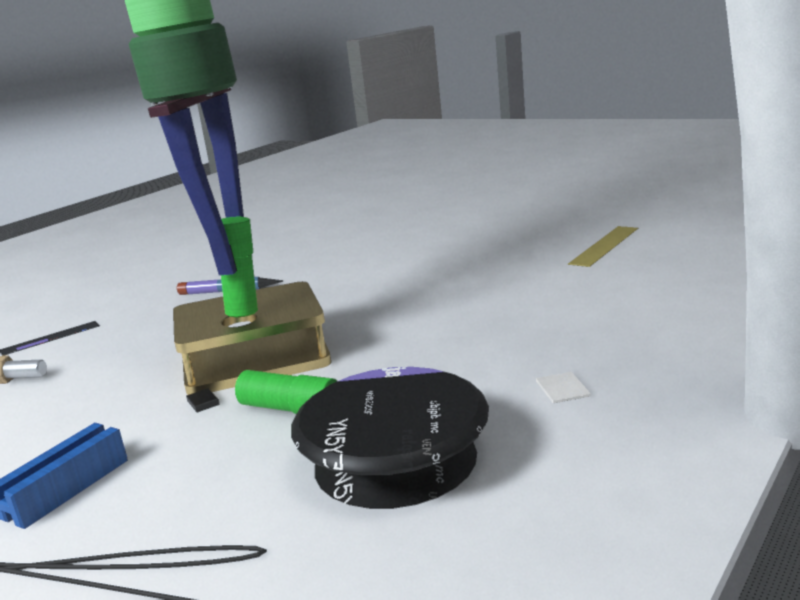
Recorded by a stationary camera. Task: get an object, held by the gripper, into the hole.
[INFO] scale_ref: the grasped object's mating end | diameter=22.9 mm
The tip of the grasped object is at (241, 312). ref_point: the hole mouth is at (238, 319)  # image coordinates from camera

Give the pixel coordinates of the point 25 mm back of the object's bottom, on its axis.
(237, 278)
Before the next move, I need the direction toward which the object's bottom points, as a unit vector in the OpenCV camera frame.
[0.05, 0.95, 0.29]
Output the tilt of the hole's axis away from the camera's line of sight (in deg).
69
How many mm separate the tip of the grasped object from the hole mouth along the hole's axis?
4.0 mm
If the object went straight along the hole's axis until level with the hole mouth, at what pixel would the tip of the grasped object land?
(242, 318)
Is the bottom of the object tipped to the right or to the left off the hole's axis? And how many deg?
5 degrees left
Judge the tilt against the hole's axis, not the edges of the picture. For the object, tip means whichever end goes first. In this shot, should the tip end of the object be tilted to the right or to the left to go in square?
It should be tilted to the right.
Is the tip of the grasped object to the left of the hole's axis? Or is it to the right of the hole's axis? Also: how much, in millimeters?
2.9 mm right
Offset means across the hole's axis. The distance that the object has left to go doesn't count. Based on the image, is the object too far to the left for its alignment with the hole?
No
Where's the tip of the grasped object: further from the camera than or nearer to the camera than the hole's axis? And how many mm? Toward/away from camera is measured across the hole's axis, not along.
1.2 mm further
